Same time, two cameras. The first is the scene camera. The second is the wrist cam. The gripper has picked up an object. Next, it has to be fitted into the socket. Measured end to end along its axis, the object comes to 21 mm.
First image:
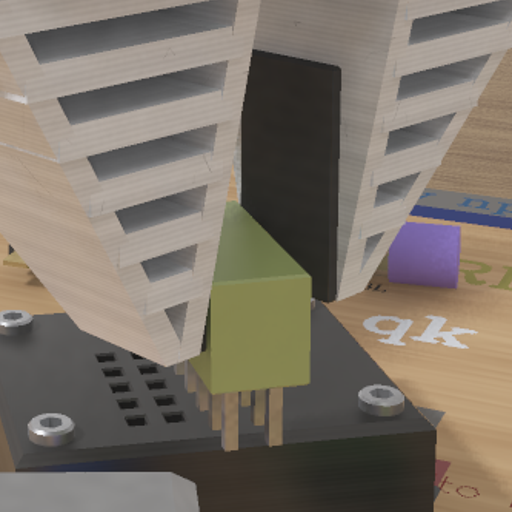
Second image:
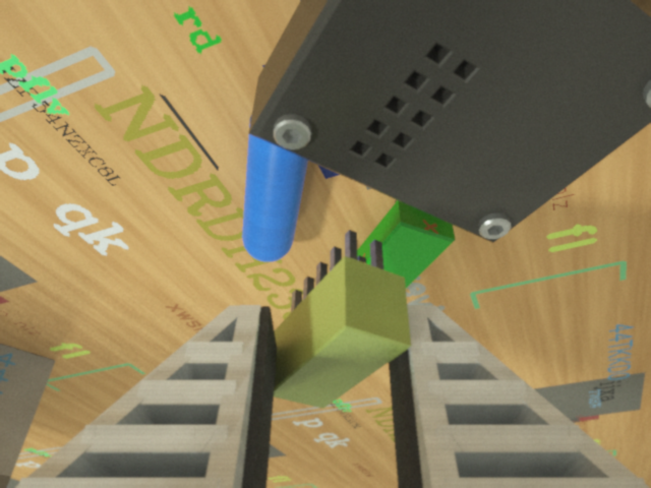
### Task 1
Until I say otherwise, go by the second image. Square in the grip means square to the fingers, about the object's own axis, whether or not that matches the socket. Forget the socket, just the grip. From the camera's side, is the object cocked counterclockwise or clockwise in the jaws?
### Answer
clockwise
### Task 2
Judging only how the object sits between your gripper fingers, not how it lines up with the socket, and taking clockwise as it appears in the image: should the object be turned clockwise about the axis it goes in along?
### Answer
No
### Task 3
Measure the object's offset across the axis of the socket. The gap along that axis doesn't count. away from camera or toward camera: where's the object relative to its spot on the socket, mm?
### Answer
away from camera, 25.8 mm
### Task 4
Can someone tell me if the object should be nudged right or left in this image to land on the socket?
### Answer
It should be nudged right.
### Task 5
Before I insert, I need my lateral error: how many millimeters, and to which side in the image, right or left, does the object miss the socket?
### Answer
14.2 mm, left
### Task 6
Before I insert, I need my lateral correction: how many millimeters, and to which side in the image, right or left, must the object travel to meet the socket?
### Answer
14.2 mm, right
